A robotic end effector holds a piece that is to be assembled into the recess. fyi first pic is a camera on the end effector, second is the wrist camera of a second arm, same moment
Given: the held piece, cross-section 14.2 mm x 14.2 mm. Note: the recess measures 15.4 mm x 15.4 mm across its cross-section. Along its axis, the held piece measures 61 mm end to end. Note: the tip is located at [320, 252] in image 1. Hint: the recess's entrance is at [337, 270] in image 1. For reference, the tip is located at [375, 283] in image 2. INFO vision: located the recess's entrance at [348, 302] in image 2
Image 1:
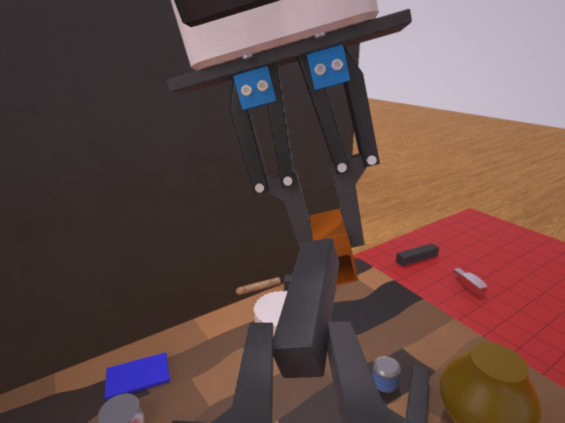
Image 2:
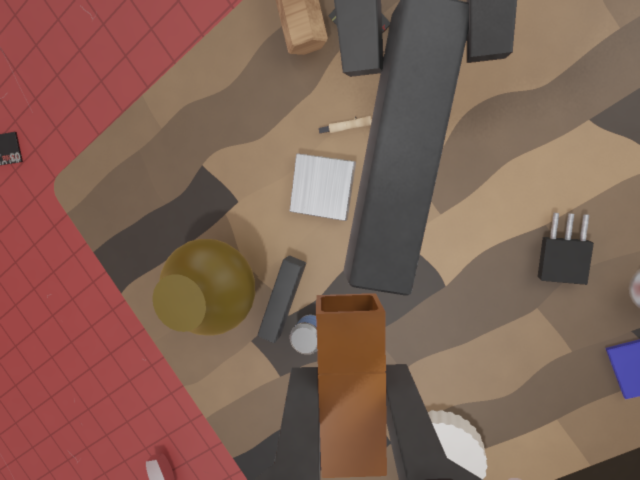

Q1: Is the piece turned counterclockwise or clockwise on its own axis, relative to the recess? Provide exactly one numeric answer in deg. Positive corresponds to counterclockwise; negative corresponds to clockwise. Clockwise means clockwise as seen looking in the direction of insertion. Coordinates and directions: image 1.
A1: 2
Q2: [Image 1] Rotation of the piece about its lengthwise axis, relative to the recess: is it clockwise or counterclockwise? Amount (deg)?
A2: 2° counterclockwise
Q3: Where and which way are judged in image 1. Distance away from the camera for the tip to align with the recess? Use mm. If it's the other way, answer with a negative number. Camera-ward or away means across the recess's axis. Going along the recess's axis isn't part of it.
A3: 18.2
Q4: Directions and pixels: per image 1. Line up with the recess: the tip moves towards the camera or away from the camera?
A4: away
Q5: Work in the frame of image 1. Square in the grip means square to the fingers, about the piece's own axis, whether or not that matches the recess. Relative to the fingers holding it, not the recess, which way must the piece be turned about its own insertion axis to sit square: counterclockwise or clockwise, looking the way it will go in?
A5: Clockwise
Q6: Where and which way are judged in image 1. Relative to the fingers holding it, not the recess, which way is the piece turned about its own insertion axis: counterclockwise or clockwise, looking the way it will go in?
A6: Counterclockwise
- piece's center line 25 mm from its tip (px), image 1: [312, 288]
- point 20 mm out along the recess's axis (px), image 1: [342, 296]
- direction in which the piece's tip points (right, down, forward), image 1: [0.21, -0.47, 0.86]
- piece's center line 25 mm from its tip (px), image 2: [396, 177]
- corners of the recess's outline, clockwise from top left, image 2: [320, 296], [372, 294], [379, 310], [321, 312]
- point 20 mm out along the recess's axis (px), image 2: [346, 232]
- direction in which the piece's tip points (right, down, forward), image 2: [-0.17, 0.97, 0.16]
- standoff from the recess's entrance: 10.0 mm
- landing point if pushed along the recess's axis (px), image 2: [375, 324]
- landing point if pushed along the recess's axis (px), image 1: [318, 241]
